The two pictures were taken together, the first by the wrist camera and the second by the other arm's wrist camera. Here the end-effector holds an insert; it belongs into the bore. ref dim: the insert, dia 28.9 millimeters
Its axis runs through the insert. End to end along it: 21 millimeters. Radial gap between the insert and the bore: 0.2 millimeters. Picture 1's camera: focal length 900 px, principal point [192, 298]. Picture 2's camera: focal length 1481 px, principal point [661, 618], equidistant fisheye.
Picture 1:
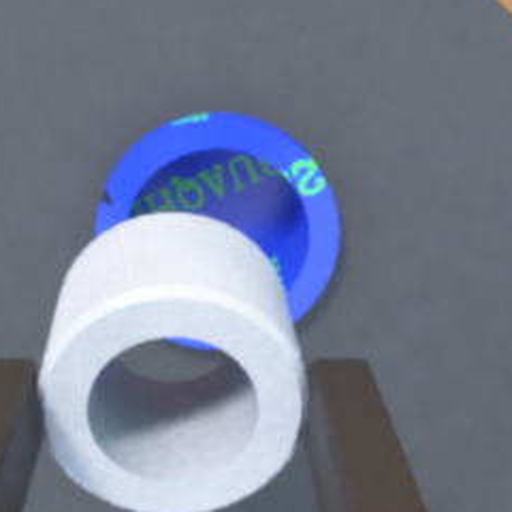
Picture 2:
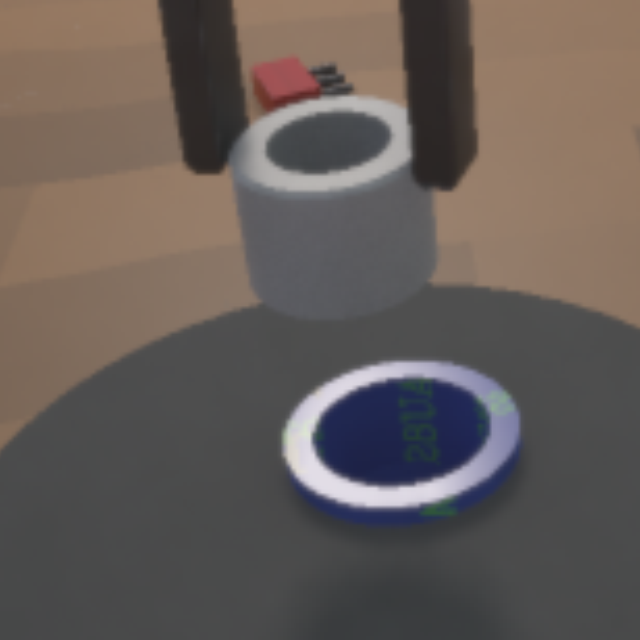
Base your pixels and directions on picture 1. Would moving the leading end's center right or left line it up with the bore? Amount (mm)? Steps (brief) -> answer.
Leading end at [172, 319], bore at [217, 239]
Gap along the axis ≈ 30.9 mm
Pushed straight in, it lands at [176, 239]
Its miss has a component of 40.7 px left
Scale that way ≈ 6.31 px/mm
Offset = 40.7 / 6.31 = 6.5 mm
Answer: Right, 6.5 mm

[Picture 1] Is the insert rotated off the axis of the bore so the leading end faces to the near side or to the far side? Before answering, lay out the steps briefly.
Leading end at [172, 319]
20 mm back along its center line: [173, 406]
If it were straight, that would be at [169, 397]
The difference has a component of 9.0 px to the far side
At about 8.21 px/mm, that's 9.0 / 8.21 = 1.1 mm
Its back end leans asin(1.1 / 20) = 3° that way, so its leading end points to the near side
Answer: Near side
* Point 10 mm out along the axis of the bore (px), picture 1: [219, 261]
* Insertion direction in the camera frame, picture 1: [0.00, -0.39, 0.92]
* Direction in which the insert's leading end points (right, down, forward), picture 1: [-0.02, -0.44, 0.90]
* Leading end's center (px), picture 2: [343, 262]
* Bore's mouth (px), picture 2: [401, 429]
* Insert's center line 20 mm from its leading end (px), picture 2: [329, 149]
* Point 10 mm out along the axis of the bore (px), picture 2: [395, 379]
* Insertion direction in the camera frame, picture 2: [-0.02, 0.71, 0.71]
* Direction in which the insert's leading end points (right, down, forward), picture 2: [-0.03, 0.66, 0.75]
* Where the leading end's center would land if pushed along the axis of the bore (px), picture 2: [364, 424]
